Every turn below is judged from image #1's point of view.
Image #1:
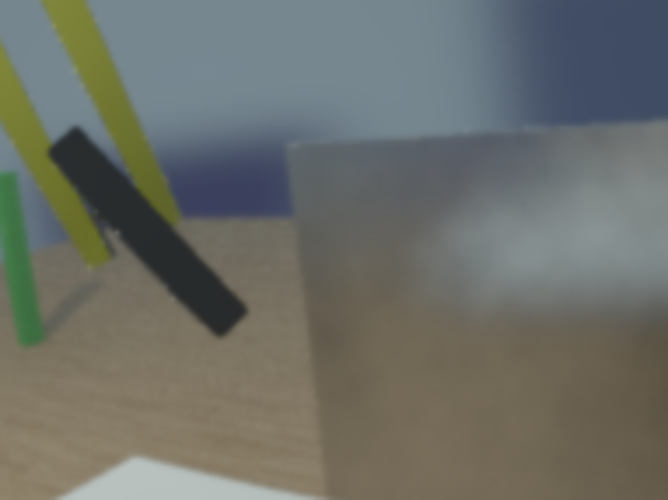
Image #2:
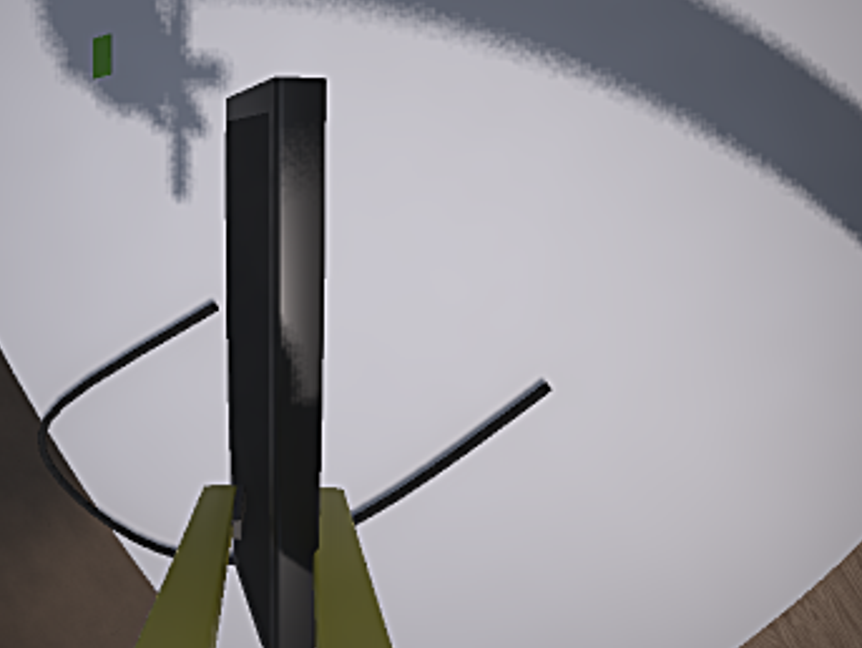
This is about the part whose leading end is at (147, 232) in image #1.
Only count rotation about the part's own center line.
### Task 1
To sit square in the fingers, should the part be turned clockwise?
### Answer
yes
